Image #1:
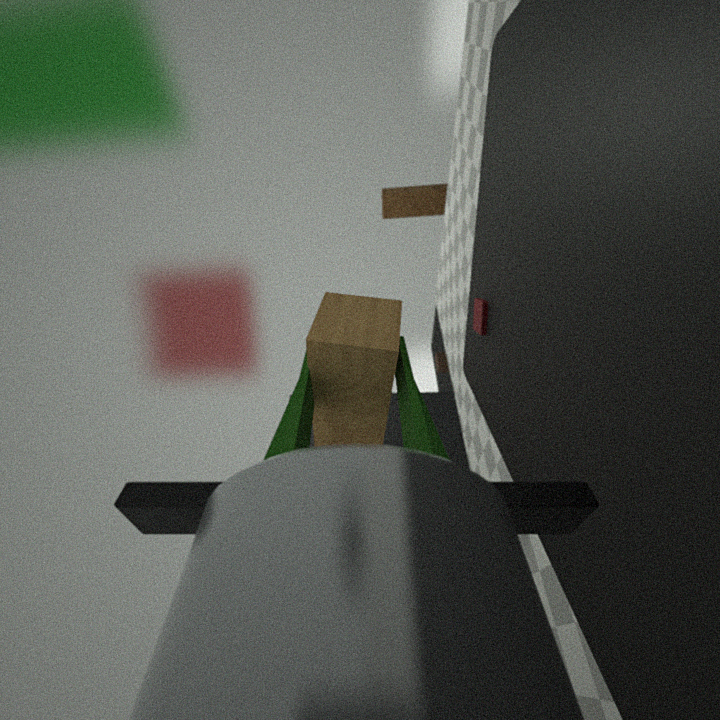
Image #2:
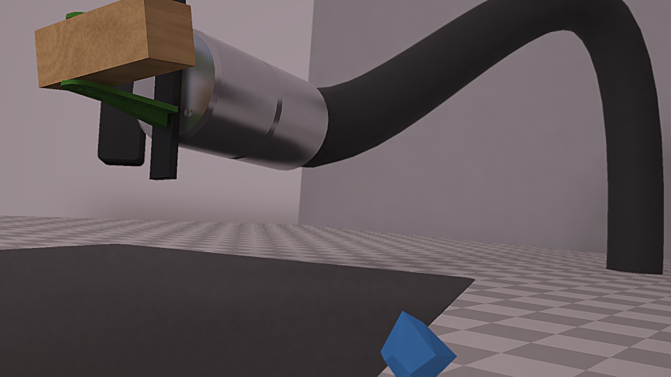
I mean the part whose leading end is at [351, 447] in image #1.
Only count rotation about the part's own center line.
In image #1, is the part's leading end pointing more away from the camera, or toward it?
Away
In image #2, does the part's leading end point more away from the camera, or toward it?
Toward
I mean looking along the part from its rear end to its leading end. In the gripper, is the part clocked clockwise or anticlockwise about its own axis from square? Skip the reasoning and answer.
Clockwise
